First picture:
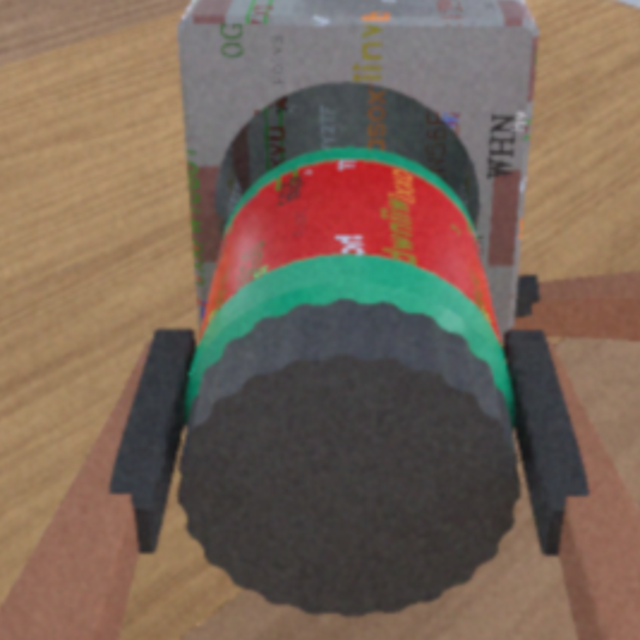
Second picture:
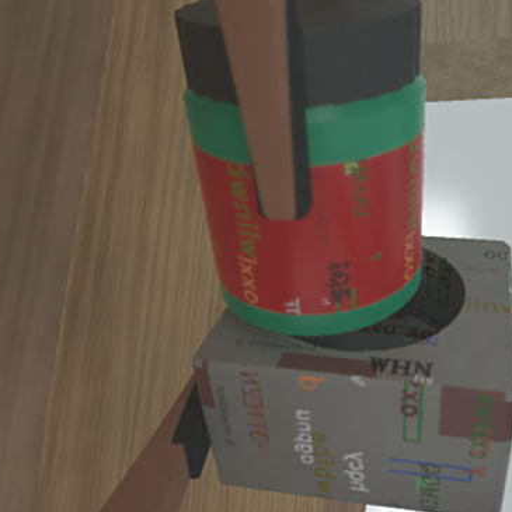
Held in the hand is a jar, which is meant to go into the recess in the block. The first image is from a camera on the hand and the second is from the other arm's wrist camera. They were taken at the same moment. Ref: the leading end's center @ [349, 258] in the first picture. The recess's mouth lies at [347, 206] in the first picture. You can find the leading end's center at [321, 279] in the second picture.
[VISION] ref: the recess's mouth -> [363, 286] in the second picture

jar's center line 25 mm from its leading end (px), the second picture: [313, 179]
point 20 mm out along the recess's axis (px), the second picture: [362, 208]
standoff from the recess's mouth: 0.001 m
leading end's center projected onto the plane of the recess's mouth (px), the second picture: [322, 284]
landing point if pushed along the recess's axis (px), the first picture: [350, 254]
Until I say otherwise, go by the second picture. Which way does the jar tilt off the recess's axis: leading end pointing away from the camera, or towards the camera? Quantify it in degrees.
1 degree away
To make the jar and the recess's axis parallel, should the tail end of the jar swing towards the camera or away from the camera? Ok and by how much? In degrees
1 degree away
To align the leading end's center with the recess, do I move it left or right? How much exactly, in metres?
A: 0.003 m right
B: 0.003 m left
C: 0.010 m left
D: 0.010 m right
D
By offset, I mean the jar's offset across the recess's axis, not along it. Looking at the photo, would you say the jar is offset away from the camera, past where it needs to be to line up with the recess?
Yes
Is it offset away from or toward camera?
Away
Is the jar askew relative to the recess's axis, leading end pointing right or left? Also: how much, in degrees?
1 degree right
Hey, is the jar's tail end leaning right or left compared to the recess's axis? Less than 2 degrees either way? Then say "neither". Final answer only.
neither
